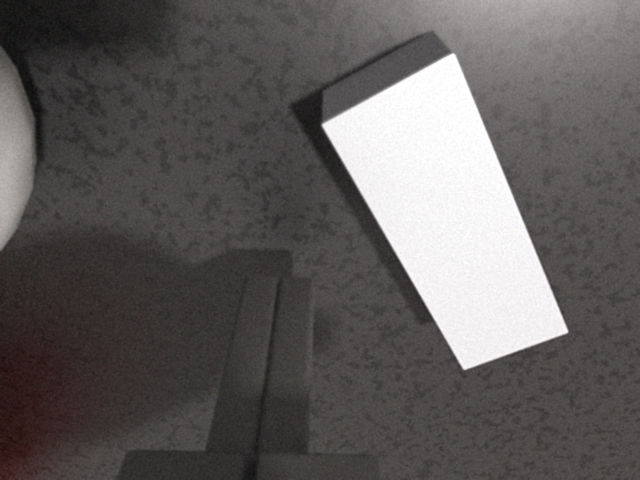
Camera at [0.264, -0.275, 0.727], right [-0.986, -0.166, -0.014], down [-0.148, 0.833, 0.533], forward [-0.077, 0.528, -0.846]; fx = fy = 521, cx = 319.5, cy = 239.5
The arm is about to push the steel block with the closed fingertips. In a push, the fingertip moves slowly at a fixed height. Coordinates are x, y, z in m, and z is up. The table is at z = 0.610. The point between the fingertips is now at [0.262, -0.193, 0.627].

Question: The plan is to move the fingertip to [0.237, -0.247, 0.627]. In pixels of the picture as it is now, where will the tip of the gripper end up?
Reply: [435, 104]

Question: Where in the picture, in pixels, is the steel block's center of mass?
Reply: [449, 215]

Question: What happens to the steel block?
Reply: It slides, and turns clockwise by about 35° (seen from above).

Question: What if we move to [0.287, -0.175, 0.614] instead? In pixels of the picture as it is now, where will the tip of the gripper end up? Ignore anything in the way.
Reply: [184, 307]

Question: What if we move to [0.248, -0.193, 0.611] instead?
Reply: [332, 268]

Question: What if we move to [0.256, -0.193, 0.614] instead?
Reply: [305, 270]

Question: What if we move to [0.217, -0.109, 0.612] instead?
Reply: [375, 470]

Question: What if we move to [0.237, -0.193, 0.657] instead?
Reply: [390, 410]
